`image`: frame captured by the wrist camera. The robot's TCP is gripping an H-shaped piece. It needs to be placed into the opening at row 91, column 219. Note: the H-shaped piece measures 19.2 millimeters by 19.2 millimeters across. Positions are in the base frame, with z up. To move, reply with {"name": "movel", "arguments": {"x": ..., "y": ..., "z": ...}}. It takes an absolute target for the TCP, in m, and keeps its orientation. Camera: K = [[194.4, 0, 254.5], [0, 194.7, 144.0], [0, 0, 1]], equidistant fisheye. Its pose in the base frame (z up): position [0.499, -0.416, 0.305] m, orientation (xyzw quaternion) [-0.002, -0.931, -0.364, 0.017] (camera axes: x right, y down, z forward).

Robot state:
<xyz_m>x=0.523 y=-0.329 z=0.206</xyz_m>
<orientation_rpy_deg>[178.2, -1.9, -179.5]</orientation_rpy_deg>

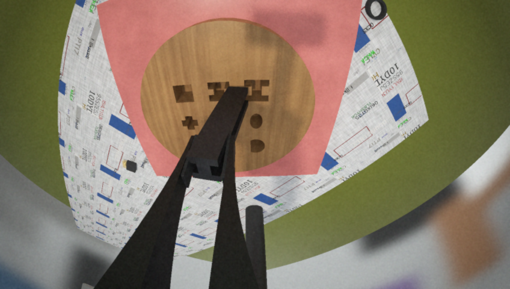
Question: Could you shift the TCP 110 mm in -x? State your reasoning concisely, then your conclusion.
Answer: Now at x=0.523 y=-0.329 z=0.206
Move by x=-0.110 y=0.000 z=0.000
x: 0.523 - 0.110 = 0.413
y: -0.329 + 0.000 = -0.329
z: 0.206 + 0.000 = 0.206
Answer: {"name": "movel", "arguments": {"x": 0.413, "y": -0.329, "z": 0.206}}
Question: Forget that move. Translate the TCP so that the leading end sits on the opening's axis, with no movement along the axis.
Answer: {"name": "movel", "arguments": {"x": 0.542, "y": -0.332, "z": 0.206}}
